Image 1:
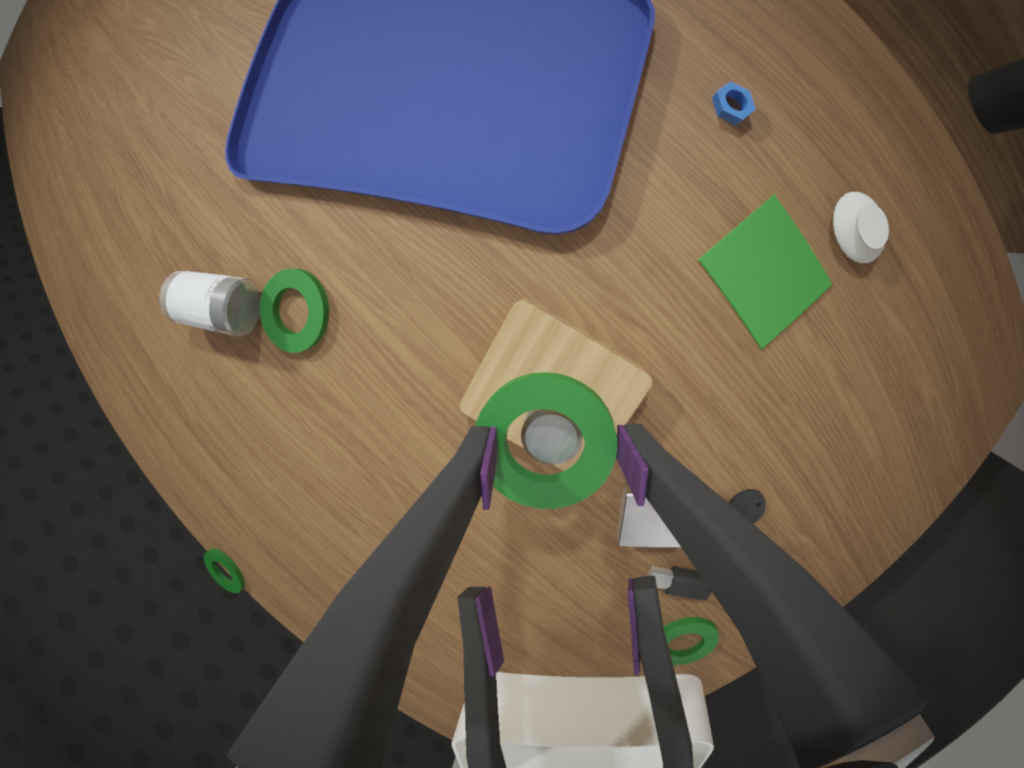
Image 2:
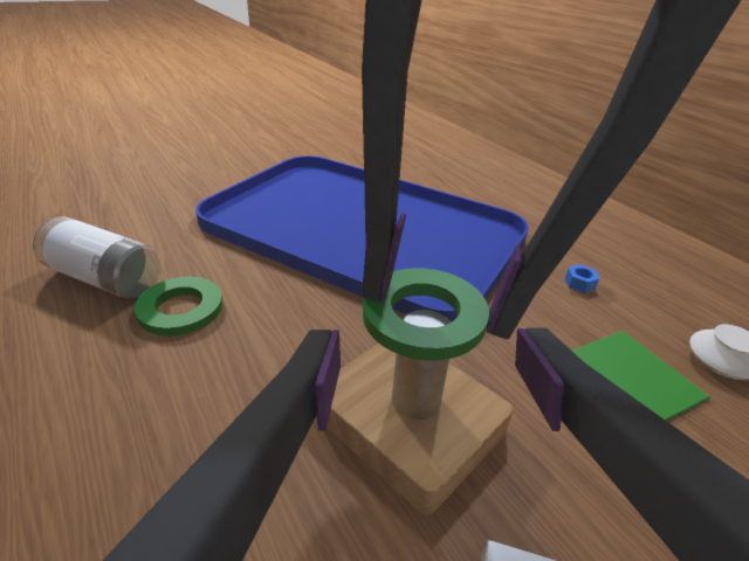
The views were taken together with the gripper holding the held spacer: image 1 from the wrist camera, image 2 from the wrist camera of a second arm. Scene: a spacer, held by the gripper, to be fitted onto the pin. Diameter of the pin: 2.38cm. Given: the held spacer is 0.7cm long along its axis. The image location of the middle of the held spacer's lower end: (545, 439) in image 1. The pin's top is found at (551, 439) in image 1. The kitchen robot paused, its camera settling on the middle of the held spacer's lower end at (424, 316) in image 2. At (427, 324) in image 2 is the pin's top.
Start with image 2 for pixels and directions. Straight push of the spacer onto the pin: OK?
Yes. It's lined up and straight, so slide it straight on.

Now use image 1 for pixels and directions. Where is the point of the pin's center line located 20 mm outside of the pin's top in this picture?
(547, 462)

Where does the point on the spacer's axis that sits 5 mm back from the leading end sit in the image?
(544, 445)

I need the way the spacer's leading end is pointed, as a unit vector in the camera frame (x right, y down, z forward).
[0.16, -0.27, 0.95]

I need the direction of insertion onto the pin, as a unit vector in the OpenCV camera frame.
[0.15, -0.26, 0.95]

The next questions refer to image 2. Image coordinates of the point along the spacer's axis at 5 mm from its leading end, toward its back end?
(425, 307)

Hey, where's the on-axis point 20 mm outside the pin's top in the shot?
(432, 287)

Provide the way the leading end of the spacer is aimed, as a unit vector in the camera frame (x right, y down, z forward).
[-0.04, 0.81, 0.59]

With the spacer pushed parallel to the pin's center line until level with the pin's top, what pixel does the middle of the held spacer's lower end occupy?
(423, 322)

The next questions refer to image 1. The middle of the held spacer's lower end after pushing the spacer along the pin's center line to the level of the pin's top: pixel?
(546, 436)

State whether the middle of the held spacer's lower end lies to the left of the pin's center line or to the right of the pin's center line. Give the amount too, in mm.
Left, 2.0 mm
